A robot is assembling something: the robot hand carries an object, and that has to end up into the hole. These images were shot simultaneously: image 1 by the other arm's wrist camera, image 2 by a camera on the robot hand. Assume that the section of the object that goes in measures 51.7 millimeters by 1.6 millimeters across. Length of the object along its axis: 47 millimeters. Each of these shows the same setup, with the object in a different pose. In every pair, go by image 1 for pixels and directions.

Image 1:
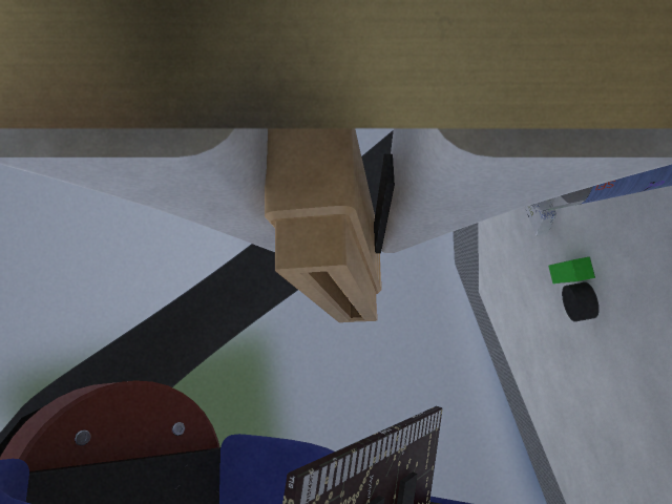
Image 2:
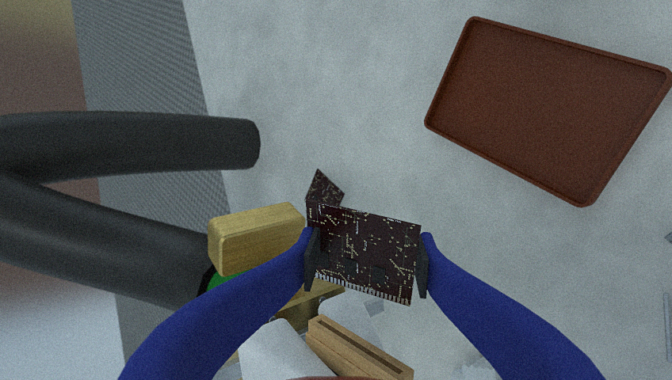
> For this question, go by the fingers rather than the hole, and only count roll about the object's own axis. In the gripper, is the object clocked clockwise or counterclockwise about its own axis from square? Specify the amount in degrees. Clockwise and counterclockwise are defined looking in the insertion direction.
18.0° clockwise
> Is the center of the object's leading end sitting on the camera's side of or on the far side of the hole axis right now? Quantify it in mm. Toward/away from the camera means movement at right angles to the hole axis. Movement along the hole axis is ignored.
7.2 mm to the camera's side
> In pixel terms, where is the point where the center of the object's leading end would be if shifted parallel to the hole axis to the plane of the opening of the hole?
(379, 294)
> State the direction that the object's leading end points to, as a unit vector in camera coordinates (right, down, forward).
[0.15, -0.99, 0.05]

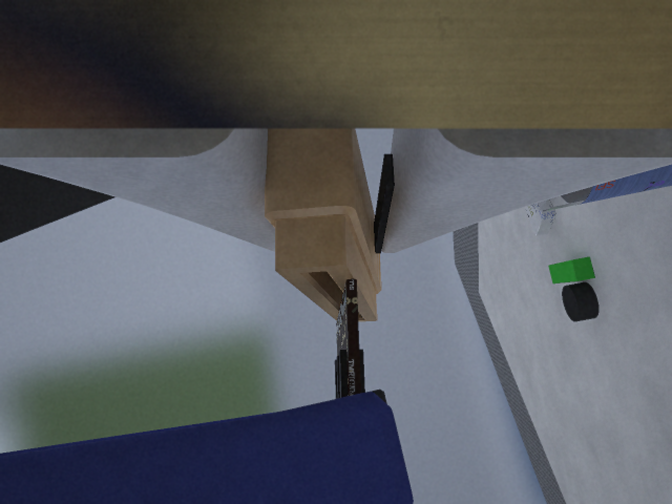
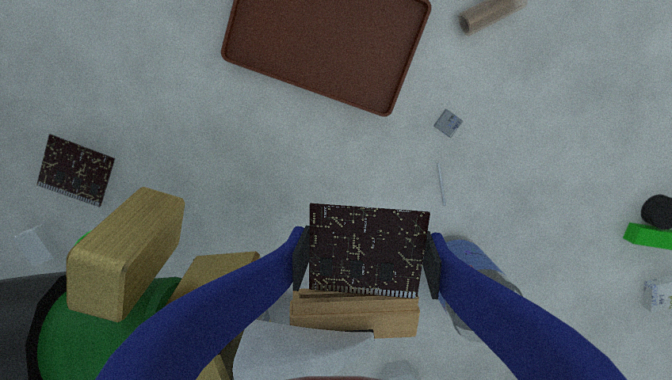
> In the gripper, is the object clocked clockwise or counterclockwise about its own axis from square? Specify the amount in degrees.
0.2° clockwise
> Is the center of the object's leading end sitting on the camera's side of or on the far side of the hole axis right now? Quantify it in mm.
3.4 mm to the far side
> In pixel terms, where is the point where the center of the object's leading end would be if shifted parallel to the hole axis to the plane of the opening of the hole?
(343, 305)
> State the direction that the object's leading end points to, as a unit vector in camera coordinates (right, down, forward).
[-0.03, -0.96, 0.27]

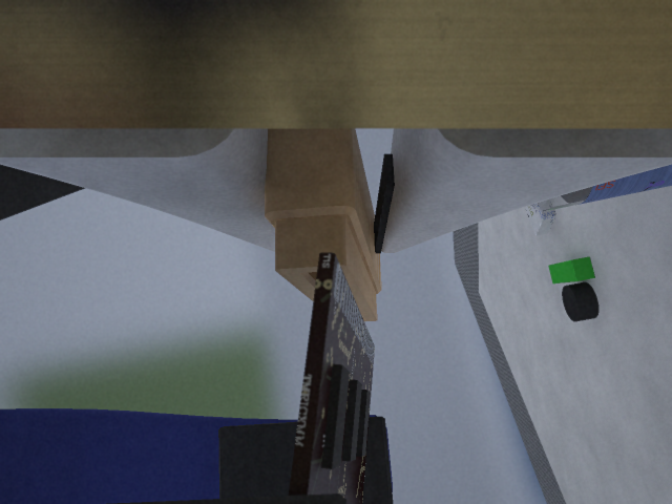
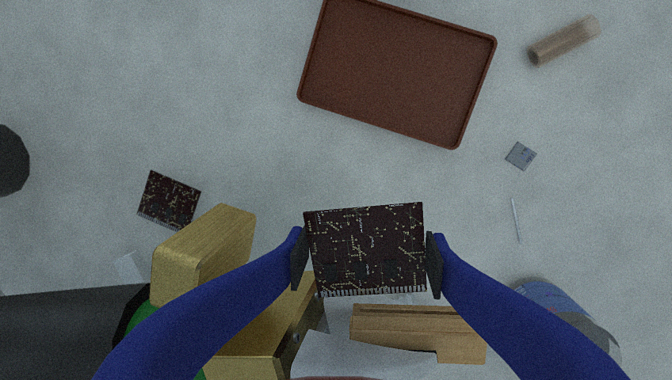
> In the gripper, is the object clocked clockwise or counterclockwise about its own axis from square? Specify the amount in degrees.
0.6° counterclockwise
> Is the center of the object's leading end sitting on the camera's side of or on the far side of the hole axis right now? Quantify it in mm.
21.4 mm to the camera's side
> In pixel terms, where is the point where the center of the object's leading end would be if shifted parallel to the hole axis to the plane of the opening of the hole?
(355, 279)
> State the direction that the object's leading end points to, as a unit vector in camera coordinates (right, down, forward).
[0.11, -0.93, 0.35]

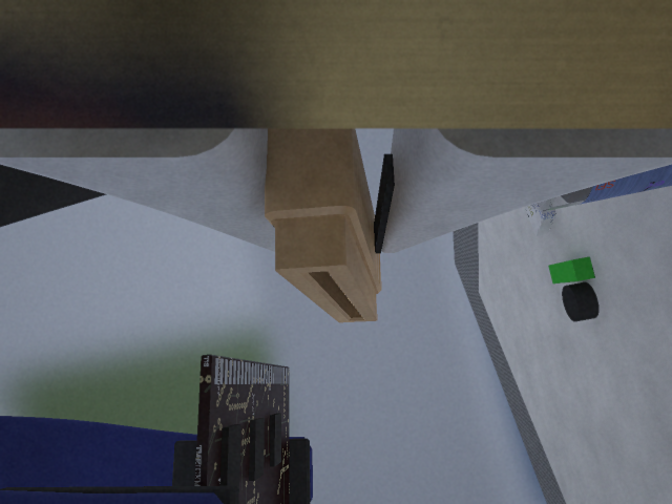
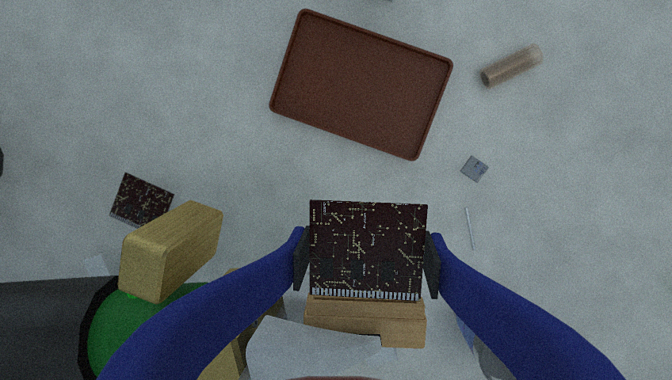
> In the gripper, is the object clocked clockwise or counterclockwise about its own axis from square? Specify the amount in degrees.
0.0°
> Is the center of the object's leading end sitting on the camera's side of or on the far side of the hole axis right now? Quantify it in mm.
2.6 mm to the far side
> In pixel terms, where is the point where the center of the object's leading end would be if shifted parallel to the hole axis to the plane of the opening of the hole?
(258, 306)
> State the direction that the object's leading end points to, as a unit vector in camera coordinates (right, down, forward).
[-0.03, -0.96, 0.27]
